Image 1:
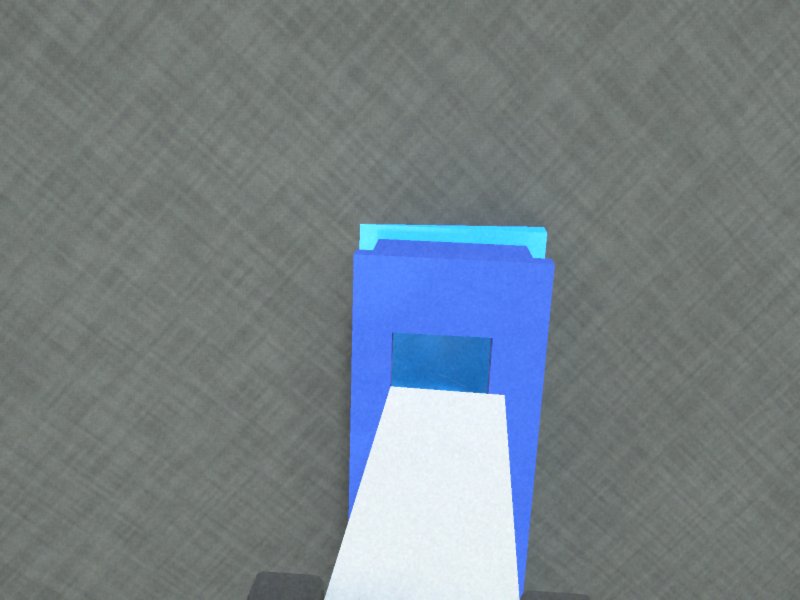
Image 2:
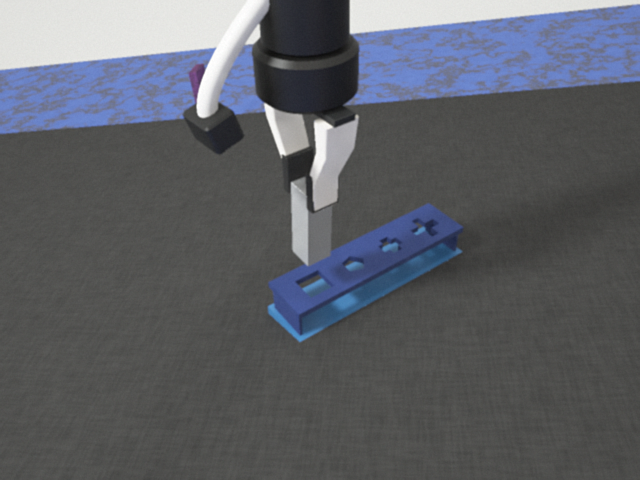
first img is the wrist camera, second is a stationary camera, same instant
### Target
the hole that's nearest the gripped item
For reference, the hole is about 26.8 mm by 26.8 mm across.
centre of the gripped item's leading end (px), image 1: (444, 441)
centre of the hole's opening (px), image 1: (439, 382)
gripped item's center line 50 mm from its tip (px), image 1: (428, 590)
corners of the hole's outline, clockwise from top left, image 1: (392, 332), (492, 337), (485, 430), (388, 424)
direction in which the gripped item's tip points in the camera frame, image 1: [0.11, -0.27, 0.96]
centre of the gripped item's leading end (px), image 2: (311, 253)
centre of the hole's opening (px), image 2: (314, 283)
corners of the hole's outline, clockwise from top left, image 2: (294, 281), (318, 269), (334, 285), (311, 297)
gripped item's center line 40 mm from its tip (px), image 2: (311, 219)
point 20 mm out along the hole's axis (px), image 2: (314, 267)
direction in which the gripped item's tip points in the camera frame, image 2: [0.00, 0.75, 0.67]
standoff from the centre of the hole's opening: 37 mm
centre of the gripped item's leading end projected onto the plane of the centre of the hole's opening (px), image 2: (312, 283)
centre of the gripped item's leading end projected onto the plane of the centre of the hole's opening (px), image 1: (444, 378)
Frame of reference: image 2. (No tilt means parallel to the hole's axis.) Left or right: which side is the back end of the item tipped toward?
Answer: Right
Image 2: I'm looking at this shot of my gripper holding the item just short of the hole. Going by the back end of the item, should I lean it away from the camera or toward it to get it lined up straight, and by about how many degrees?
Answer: Away from the camera, 2°
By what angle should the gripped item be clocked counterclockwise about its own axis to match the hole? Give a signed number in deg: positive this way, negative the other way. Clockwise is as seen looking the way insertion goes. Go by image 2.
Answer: 0
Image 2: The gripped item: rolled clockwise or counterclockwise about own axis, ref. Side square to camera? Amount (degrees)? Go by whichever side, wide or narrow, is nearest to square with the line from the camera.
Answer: counterclockwise, 35 deg
